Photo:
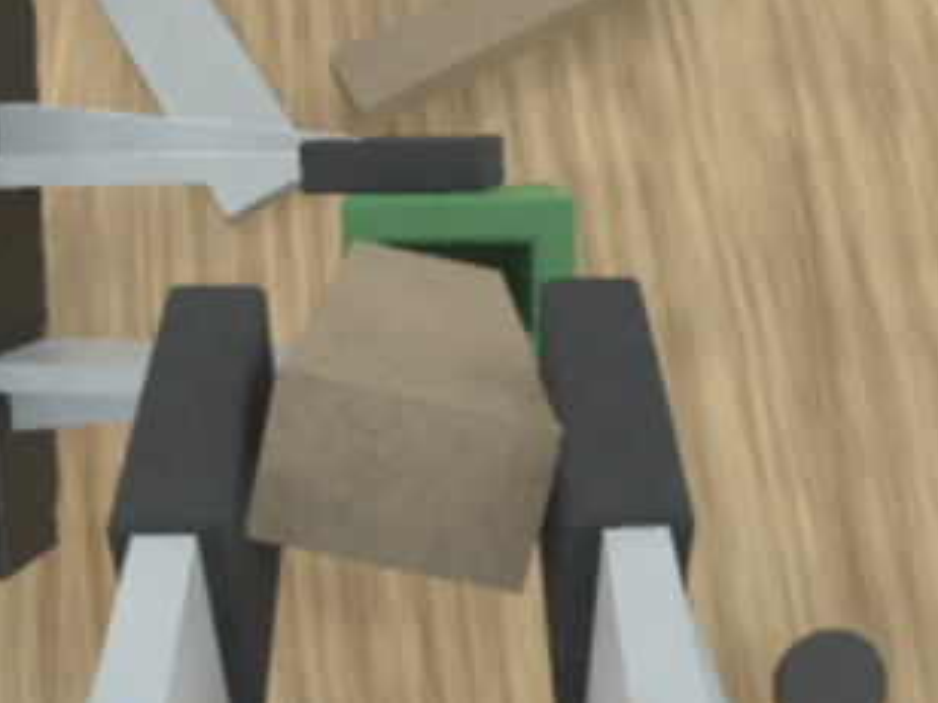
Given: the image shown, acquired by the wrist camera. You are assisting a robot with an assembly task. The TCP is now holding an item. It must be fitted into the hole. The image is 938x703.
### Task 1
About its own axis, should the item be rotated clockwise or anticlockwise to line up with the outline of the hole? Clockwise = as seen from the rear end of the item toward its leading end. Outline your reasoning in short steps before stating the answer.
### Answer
Across its leading end, its midline runs from (344, 284) to (489, 316)
Matched to the hole, that would run from (343, 301) to (491, 298)
So it's rolled about 14° clockwise
=> Anticlockwise

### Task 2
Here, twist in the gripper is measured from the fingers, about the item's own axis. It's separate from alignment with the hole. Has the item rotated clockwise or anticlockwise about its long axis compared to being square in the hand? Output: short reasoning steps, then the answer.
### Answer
Across its leading end, its midline runs from (344, 284) to (489, 316)
Square in the fingers, that would run from (343, 301) to (491, 298)
So it's rolled about 14° clockwise
=> Clockwise

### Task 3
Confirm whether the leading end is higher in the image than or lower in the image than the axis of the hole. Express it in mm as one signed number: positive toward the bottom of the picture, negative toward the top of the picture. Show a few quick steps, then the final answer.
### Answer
Leading end at (417, 300), hole at (459, 290)
Gap along the axis ≈ 4.9 mm
Pushed straight in, it lands at (417, 295)
Its miss has a component of 5.9 px toward the bottom of the picture
Scale that way ≈ 6.58 px/mm
Offset = 5.9 / 6.58 = 0.9 mm
=> 0.9
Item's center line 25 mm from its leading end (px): (415, 328)
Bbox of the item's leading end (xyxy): [335, 240, 499, 360]
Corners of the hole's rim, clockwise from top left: (383, 244), (533, 241), (534, 334), (386, 337)
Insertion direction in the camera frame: [0.01, -0.09, 1.00]
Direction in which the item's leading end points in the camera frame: [0.01, -0.09, 1.00]
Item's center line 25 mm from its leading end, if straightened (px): (415, 328)
